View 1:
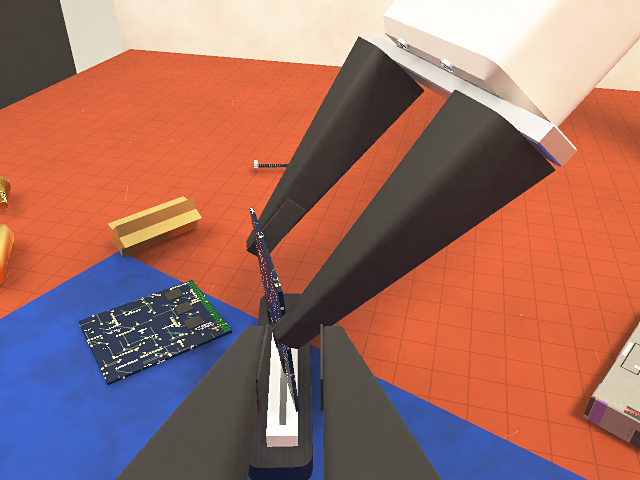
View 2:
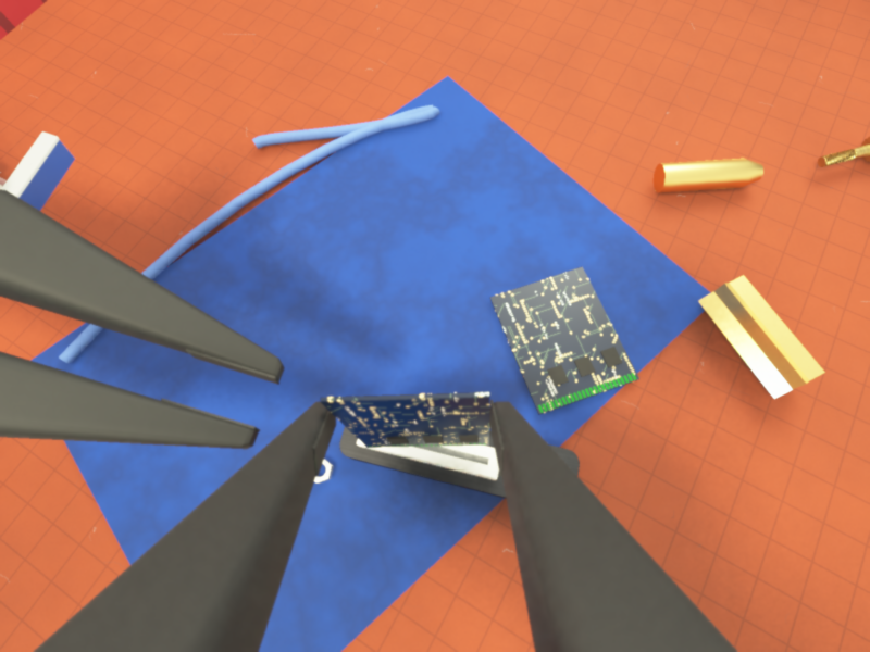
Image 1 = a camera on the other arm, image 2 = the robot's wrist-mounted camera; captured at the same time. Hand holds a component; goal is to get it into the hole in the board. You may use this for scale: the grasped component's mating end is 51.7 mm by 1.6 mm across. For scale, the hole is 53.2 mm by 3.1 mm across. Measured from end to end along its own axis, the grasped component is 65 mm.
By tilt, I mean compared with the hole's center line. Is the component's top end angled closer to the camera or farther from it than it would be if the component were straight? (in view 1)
It's angled closer to the camera.
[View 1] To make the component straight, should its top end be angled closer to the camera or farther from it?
It should be angled farther from the camera.
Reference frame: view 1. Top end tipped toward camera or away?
toward
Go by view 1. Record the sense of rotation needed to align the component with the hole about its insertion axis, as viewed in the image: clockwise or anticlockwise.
clockwise
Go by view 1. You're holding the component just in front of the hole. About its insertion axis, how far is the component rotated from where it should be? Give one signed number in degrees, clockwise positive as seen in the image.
-14°
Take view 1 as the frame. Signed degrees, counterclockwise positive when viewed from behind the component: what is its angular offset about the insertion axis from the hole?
+14
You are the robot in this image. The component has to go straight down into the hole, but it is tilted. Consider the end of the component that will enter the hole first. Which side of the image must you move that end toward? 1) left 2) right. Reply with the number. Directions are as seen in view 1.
1
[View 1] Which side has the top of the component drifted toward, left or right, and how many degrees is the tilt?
Left, 5°
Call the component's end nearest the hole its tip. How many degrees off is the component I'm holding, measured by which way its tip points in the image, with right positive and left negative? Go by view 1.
5°
